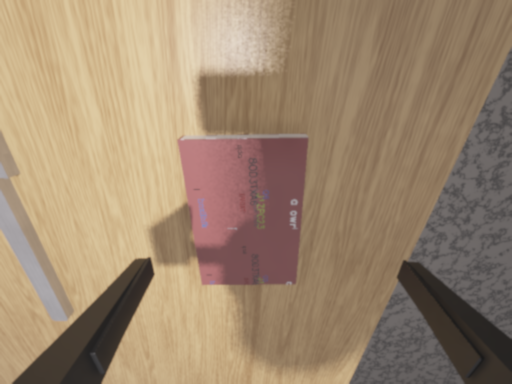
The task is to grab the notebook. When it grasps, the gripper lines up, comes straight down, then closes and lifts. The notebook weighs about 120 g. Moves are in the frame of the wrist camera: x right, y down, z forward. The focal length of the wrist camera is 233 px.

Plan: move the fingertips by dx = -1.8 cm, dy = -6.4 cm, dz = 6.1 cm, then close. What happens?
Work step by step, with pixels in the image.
Open fingertips: [166, 146] and [320, 149]
Their height above the table: 0.7 cm
Way in: clear.
The fingers overlap it by 0.5 cm from their tips.
Width at the pads: 8.8 cm
Once gripped, the pads press on it head-on.
Weight: about 120 g
Center of mass: [246, 219], 6.1 cm horizontally from the middle of where it's gripped
The pads can hold that.
Answer: It's held firmly, and lifts cleanly.

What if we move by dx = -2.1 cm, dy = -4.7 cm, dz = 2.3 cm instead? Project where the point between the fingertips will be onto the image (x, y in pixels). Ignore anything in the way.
[233, 166]

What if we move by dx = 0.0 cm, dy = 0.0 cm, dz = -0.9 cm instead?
[278, 274]
